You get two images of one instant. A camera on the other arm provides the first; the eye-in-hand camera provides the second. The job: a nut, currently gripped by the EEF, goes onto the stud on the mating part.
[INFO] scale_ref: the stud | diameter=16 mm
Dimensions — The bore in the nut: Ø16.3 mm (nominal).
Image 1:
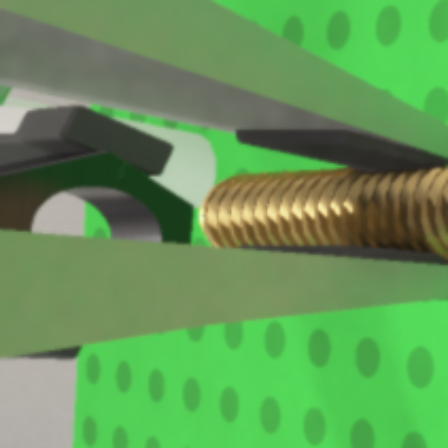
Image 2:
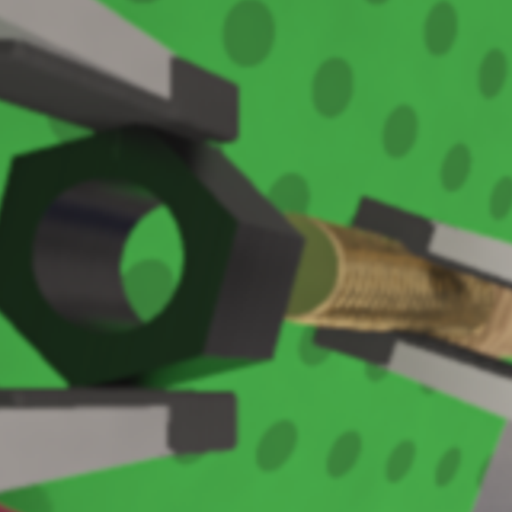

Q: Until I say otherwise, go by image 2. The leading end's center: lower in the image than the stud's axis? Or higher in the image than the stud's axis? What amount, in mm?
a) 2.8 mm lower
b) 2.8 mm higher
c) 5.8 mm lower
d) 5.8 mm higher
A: a

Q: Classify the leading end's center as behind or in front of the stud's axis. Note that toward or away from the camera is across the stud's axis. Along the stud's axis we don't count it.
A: In front

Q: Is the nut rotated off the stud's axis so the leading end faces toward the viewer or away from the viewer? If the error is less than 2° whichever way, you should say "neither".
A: neither
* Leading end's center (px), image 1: (100, 234)
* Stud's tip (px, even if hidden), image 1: (253, 220)
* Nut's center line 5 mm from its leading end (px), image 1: (81, 234)
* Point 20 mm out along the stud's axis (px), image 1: (168, 223)
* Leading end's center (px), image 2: (189, 270)
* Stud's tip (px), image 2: (289, 266)
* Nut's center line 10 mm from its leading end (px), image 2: (130, 259)
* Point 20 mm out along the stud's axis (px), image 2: (205, 249)
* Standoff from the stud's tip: 28.7 mm
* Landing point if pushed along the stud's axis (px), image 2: (313, 290)
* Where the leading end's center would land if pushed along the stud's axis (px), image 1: (223, 230)

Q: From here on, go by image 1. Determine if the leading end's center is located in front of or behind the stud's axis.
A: In front

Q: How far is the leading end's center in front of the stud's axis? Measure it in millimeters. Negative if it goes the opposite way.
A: 4.6
